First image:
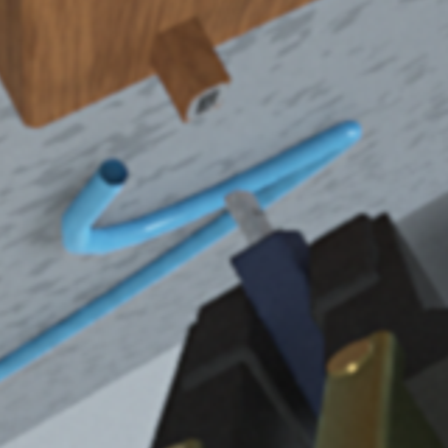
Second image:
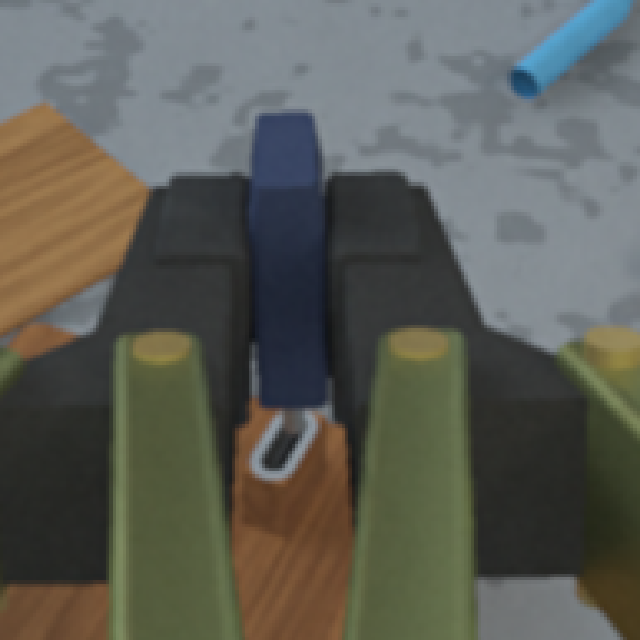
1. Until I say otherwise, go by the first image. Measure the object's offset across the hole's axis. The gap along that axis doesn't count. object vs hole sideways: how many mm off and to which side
2.4 mm, left
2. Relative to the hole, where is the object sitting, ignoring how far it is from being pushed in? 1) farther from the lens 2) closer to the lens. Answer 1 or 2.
2
